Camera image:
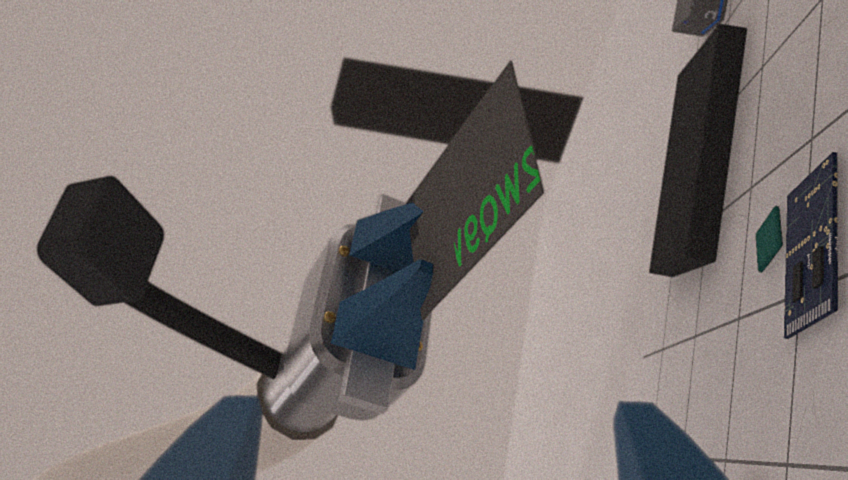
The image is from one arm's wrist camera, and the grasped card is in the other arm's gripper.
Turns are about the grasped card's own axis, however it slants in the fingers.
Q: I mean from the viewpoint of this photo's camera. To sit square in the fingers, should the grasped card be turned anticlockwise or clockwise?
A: Clockwise
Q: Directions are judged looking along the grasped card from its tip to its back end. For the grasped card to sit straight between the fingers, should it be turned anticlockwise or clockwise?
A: Clockwise
